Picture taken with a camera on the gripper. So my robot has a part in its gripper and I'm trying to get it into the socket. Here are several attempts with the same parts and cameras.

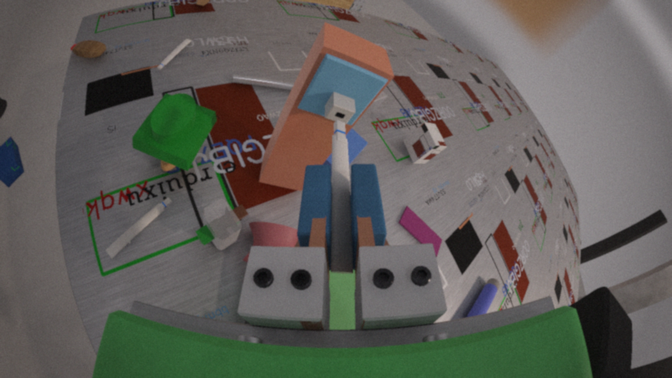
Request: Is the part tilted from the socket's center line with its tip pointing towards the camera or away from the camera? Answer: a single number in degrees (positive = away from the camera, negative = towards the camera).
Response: 0
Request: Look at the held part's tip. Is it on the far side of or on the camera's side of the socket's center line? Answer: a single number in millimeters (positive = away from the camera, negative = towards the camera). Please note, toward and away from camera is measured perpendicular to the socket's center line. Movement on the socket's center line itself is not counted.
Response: -5.8
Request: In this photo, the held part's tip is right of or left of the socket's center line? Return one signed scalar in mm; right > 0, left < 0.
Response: -0.4
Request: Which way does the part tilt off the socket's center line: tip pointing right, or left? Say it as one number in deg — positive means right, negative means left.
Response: 0
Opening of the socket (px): (340, 115)

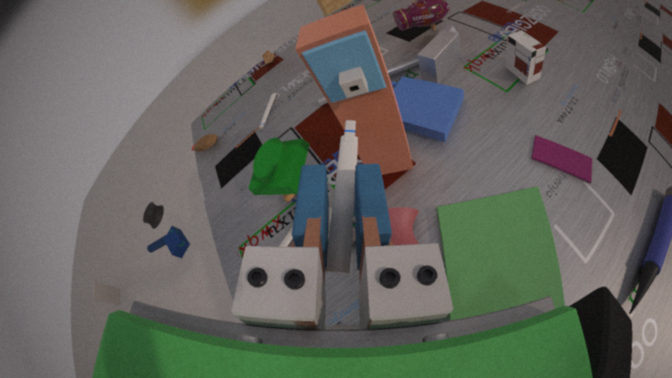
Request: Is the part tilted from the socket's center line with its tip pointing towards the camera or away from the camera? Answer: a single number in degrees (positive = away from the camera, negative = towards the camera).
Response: 0
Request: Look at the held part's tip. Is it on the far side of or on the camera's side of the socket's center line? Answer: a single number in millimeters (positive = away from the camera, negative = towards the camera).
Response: 1.5
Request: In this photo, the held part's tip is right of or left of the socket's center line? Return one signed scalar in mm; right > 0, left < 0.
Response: -2.7
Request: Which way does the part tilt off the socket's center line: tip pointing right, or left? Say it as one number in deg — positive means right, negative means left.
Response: 6
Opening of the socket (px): (354, 88)

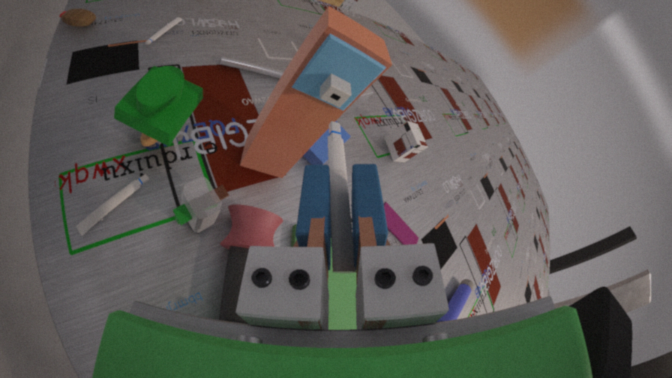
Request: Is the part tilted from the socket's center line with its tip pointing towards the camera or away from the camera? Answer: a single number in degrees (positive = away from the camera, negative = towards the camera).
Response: 1
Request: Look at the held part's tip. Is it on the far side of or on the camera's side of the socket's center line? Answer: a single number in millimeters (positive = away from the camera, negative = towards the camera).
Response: 0.9
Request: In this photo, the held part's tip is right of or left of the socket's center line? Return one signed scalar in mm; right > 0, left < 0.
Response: -0.7
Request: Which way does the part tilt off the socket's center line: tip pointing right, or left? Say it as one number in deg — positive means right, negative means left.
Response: -3
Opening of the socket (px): (335, 97)

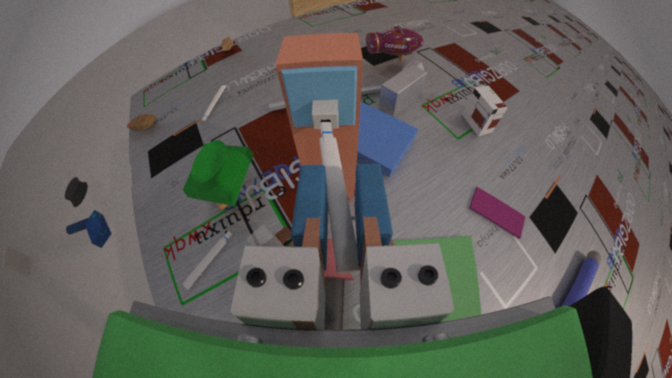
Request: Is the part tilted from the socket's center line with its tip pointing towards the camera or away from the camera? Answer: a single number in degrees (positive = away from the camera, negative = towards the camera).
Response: 1
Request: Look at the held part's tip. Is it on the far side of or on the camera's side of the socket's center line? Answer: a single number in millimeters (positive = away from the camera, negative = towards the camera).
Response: -2.9
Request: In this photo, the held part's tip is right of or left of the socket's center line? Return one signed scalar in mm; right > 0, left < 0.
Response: -0.1
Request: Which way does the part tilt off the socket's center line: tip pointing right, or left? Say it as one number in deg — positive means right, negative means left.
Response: -8
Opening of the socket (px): (325, 121)

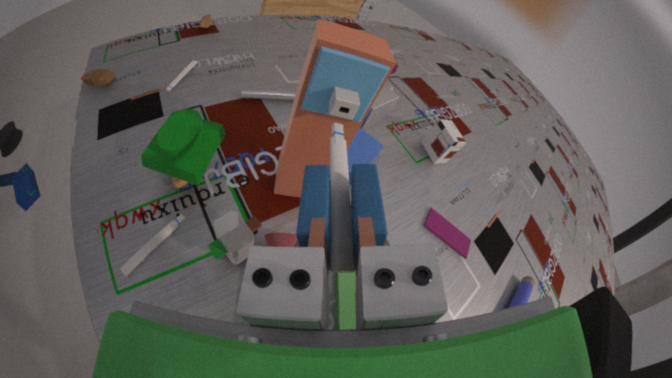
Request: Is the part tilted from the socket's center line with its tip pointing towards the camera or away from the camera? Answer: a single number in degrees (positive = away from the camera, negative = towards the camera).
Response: -1
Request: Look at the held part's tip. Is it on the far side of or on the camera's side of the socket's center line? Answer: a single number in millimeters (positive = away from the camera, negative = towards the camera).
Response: 1.8
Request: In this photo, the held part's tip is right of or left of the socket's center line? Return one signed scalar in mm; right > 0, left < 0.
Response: -3.4
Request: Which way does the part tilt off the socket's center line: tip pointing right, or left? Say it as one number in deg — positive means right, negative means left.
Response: 0
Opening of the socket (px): (344, 109)

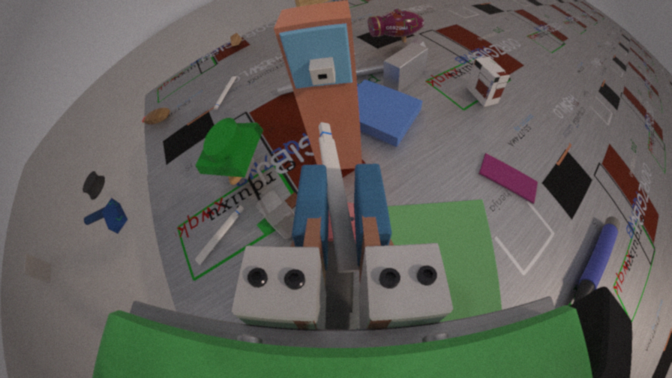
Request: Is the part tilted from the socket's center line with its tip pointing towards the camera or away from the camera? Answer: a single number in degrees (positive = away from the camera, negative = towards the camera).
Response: 2
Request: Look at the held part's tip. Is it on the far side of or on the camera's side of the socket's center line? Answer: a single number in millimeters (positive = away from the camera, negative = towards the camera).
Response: 5.9
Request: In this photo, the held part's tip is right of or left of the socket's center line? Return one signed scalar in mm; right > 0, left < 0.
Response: 1.3
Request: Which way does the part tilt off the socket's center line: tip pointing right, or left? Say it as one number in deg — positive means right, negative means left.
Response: -8
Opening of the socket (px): (322, 76)
